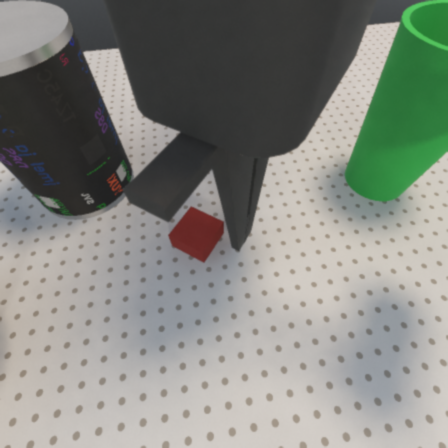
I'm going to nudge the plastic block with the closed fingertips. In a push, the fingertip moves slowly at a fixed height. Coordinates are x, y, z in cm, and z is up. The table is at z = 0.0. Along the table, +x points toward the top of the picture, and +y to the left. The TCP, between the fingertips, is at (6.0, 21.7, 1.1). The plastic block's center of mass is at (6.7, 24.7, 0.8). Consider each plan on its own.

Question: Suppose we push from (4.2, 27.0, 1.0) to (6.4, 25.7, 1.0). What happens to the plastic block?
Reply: It slides, and turns clockwise by about 25° (seen from above).

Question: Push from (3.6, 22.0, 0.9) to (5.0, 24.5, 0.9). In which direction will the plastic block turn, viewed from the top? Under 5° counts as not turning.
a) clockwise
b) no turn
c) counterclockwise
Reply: a

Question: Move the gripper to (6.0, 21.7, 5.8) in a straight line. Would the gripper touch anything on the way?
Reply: No.
